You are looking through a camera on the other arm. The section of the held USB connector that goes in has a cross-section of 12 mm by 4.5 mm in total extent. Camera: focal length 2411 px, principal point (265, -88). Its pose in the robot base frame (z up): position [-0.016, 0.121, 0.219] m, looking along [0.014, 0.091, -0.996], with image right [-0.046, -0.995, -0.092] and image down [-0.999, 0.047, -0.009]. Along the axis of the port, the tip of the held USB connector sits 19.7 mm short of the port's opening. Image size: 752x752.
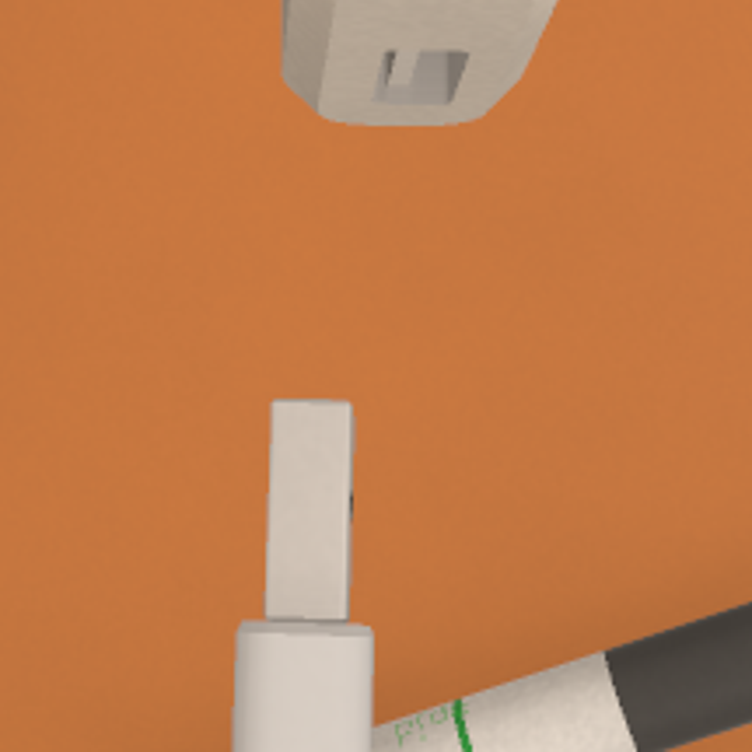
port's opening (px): (418, 78)
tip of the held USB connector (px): (315, 407)
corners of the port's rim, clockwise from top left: (384, 50), (471, 51), (450, 104), (370, 103)
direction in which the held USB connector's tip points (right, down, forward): [0.04, -0.96, 0.28]
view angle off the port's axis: 75 deg
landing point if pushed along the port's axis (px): (314, 78)
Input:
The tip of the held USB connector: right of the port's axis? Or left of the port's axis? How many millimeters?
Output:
left, 6.3 mm
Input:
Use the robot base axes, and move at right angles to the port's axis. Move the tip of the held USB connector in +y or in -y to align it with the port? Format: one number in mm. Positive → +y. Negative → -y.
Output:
-6.3
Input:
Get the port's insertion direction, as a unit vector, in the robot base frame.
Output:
[0.95, -0.02, -0.31]
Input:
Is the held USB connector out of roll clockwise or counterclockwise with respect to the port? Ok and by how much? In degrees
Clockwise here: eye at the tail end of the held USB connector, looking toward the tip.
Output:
counterclockwise, 4 deg
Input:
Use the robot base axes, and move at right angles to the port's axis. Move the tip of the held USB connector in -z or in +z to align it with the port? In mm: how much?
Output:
-z, 0.5 mm
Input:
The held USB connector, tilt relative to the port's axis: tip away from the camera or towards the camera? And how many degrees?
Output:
towards, 2 deg
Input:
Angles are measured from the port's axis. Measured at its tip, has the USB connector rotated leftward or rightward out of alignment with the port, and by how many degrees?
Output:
Rightward, 2°
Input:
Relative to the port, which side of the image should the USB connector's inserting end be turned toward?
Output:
Left
